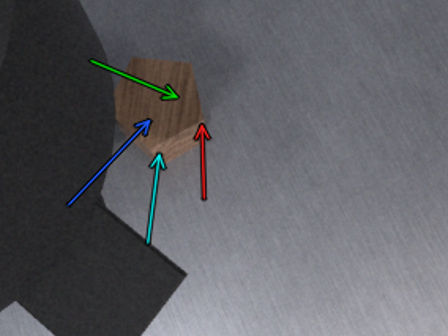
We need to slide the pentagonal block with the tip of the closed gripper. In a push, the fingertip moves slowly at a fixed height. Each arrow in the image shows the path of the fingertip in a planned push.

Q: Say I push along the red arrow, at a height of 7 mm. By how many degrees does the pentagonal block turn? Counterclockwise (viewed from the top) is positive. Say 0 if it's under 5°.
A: 22
